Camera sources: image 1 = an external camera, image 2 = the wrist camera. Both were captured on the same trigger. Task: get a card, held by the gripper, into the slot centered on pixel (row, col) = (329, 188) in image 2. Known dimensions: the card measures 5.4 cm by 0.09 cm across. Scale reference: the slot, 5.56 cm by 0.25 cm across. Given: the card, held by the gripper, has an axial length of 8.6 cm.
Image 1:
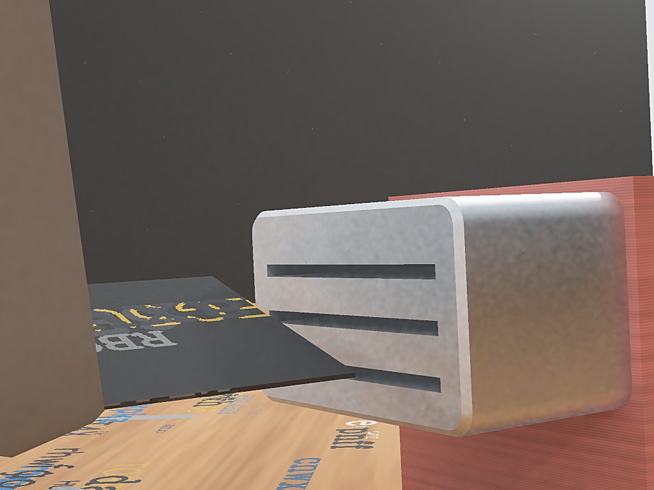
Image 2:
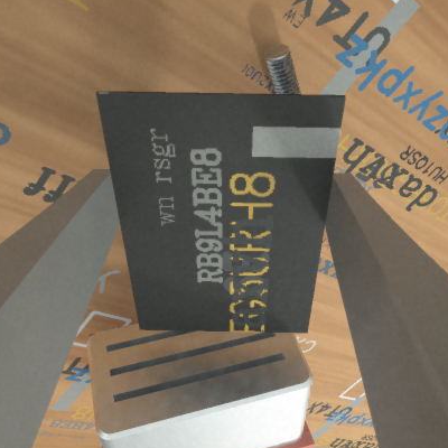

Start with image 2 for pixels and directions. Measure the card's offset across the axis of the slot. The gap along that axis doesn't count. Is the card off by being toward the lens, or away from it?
Toward the lens, 7.6 mm.
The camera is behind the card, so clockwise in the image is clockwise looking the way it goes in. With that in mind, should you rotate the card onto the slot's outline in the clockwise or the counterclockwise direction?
Rotate it in the counterclockwise direction.
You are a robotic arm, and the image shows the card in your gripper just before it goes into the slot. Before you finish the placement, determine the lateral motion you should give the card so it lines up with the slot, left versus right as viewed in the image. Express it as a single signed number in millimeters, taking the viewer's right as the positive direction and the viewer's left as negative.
-11.5 mm
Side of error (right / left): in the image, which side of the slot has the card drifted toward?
Right
